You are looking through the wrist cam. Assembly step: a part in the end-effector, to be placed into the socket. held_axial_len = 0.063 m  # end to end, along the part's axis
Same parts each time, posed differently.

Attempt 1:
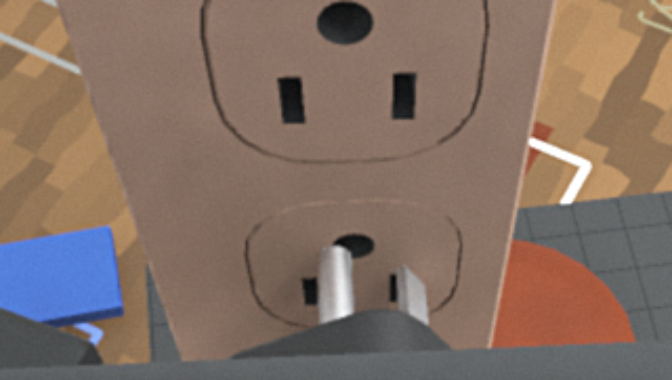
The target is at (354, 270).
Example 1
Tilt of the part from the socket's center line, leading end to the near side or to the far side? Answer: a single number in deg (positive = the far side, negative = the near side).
-1
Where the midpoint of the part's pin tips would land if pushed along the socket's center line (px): (354, 270)

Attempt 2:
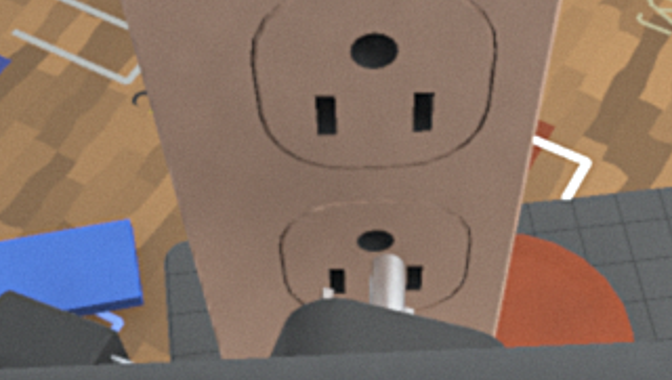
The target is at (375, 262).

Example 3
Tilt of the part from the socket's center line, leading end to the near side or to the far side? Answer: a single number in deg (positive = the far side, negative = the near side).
+9
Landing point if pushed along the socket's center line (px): (370, 225)

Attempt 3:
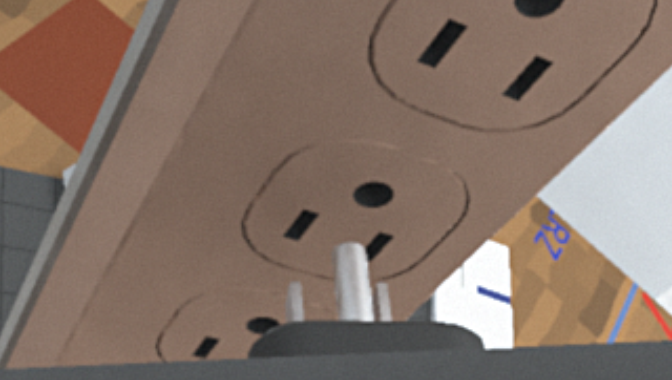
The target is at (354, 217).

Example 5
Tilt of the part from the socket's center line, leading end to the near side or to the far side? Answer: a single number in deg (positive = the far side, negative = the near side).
-2
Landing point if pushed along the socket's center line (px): (338, 212)

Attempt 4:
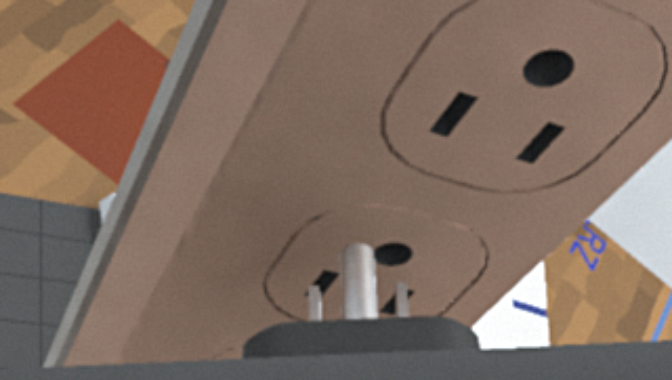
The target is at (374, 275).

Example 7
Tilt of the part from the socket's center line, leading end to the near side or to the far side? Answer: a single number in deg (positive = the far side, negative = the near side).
0
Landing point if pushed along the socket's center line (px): (356, 256)

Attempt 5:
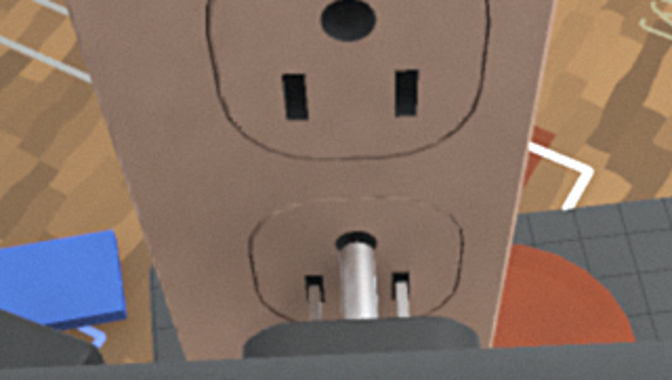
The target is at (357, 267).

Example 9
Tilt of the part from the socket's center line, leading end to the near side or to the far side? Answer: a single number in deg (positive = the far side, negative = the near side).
0
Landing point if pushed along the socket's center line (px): (357, 267)

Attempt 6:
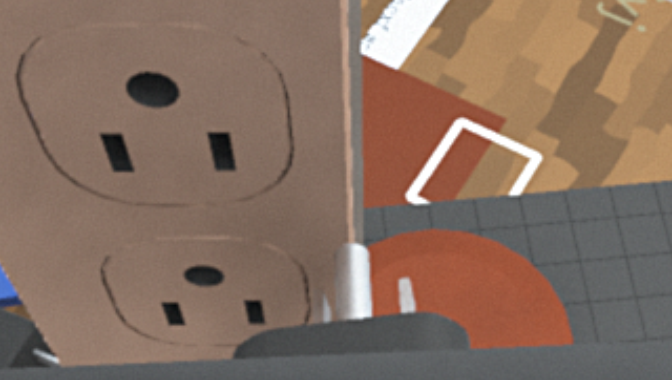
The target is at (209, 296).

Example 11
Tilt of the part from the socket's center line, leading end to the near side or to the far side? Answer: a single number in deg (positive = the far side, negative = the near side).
+3
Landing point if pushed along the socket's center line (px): (357, 259)

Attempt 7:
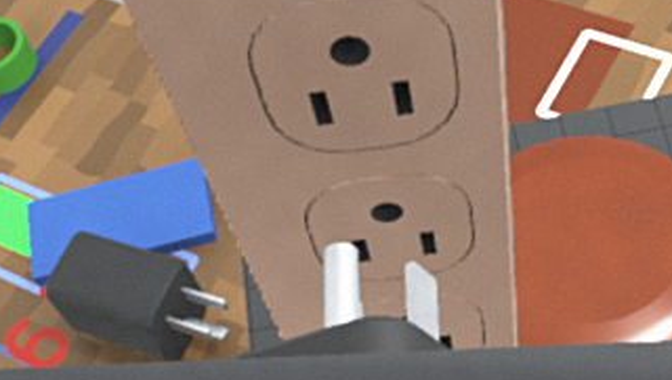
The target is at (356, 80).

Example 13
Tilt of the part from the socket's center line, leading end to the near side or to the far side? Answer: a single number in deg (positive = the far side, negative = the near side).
-3
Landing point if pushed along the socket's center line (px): (356, 98)

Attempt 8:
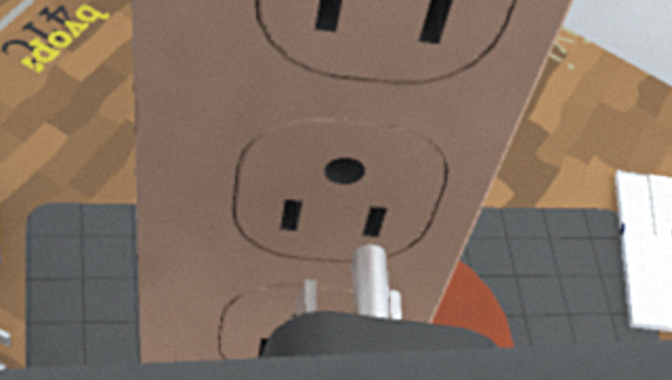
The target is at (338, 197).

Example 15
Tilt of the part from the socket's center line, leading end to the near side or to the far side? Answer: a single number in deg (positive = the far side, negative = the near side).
+1
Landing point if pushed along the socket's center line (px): (353, 209)
